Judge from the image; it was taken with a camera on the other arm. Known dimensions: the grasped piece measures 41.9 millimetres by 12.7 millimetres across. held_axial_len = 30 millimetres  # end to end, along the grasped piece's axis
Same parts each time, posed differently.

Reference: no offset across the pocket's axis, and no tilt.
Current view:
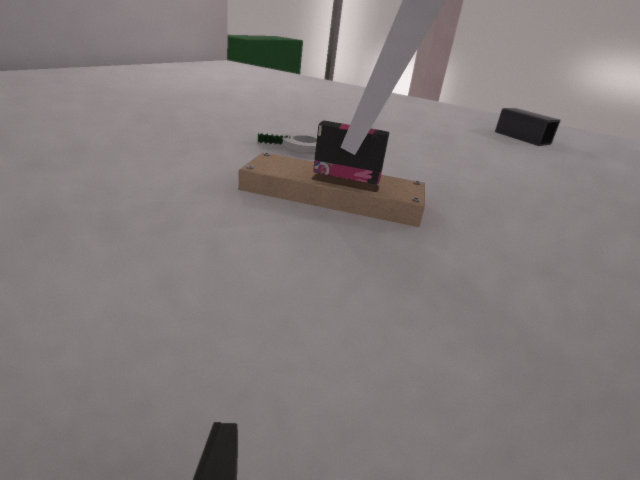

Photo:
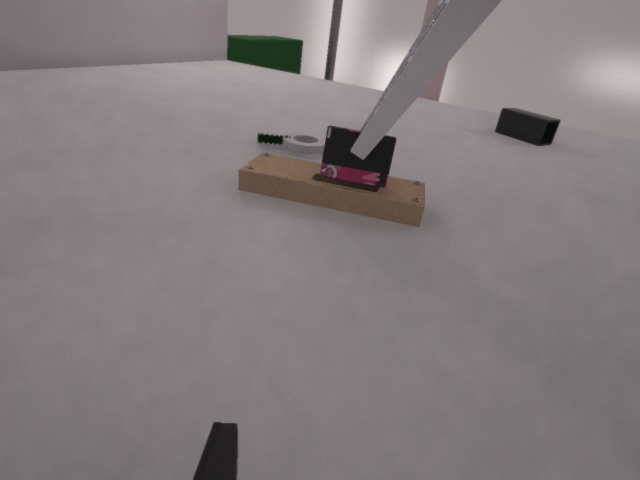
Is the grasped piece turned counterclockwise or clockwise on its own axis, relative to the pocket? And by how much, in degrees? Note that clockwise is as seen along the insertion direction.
Counterclockwise, 5°
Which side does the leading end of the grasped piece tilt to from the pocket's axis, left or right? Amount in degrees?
Left, 2°
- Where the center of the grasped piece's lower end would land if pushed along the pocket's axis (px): x=352, y=183
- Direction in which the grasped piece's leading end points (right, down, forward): [-0.16, 0.94, 0.30]

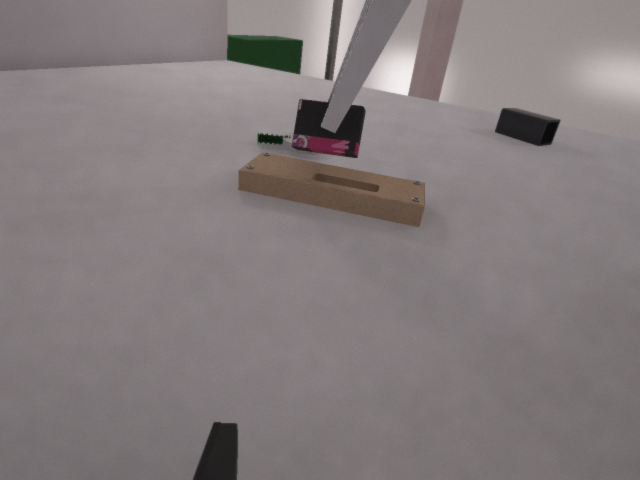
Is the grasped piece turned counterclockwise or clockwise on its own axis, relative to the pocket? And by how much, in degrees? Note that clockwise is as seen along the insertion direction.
Clockwise, 3°
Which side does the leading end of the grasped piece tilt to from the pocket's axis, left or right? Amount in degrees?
Left, 2°
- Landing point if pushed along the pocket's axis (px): x=321, y=174
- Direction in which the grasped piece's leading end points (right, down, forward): [-0.17, 0.98, 0.06]

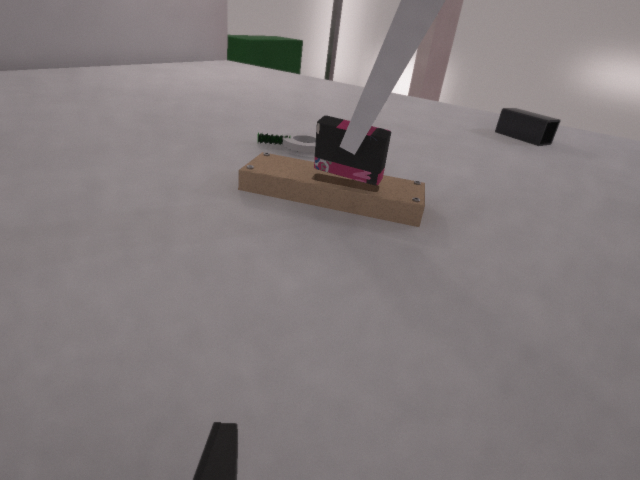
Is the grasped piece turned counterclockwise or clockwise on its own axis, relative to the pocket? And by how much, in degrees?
Clockwise, 10°
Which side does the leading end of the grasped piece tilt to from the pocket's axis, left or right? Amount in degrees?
Right, 2°
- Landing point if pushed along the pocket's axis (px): x=345, y=186
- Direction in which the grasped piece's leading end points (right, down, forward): [-0.06, 0.79, 0.61]

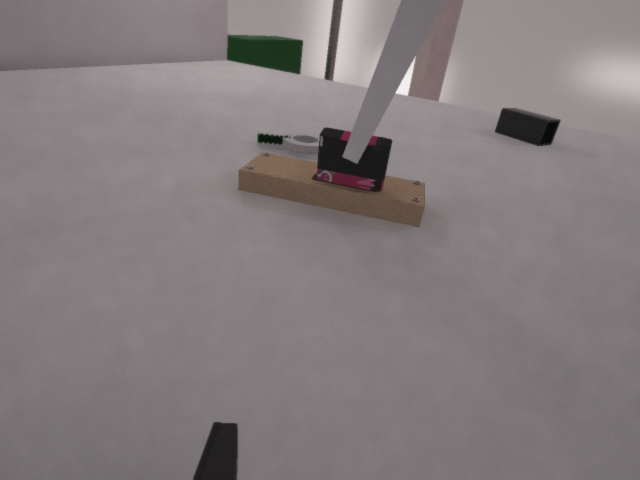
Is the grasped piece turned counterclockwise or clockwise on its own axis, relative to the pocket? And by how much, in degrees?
0°
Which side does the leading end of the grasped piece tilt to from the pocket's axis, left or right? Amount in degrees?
Right, 1°
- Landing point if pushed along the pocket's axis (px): x=349, y=183
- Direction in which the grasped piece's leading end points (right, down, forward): [-0.07, 0.78, 0.62]

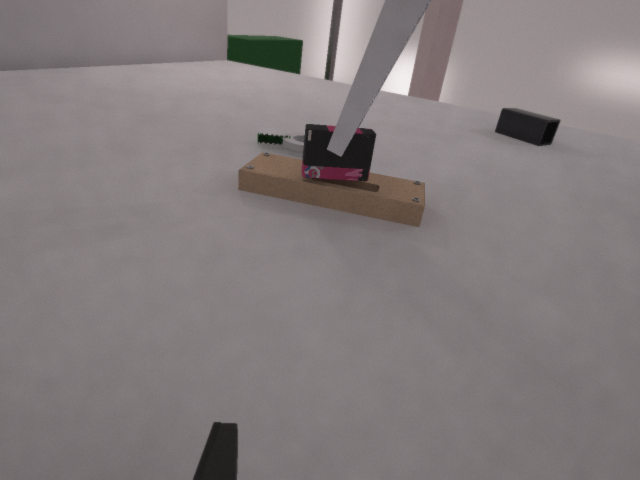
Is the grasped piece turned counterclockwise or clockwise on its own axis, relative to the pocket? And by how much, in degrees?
Counterclockwise, 21°
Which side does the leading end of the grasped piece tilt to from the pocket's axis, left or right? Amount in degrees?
0°
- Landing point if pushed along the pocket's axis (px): x=333, y=180
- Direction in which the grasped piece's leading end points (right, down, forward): [-0.11, 0.87, 0.47]

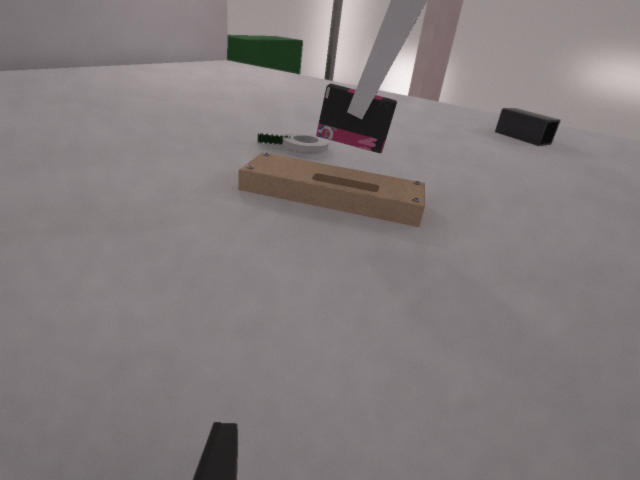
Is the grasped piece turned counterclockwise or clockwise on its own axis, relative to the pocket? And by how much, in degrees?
Counterclockwise, 2°
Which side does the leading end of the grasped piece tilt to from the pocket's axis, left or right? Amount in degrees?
Left, 6°
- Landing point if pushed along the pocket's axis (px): x=343, y=179
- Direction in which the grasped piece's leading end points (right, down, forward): [-0.21, 0.86, 0.47]

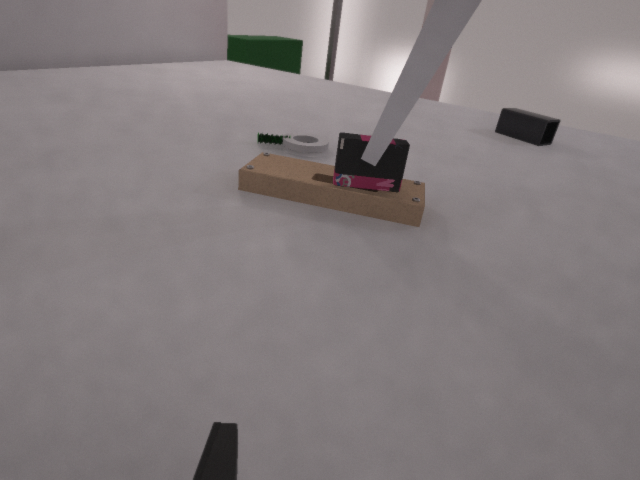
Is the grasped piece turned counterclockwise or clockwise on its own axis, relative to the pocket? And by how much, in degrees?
Counterclockwise, 13°
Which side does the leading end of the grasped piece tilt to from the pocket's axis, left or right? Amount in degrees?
0°
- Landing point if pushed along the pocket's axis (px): x=365, y=185
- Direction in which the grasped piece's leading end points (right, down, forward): [-0.11, 0.88, 0.47]
